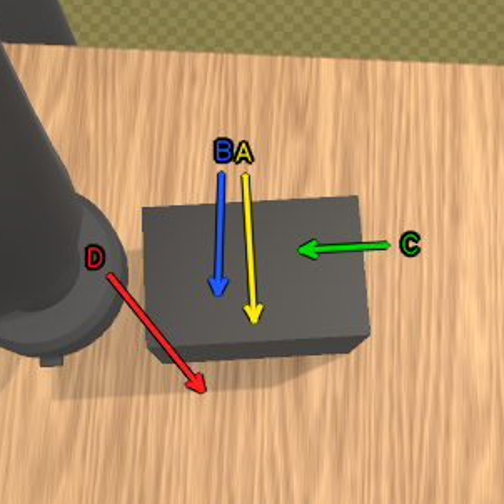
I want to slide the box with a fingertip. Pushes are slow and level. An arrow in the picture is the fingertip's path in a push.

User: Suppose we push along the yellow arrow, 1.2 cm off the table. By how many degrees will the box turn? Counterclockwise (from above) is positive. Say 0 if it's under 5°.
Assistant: 0
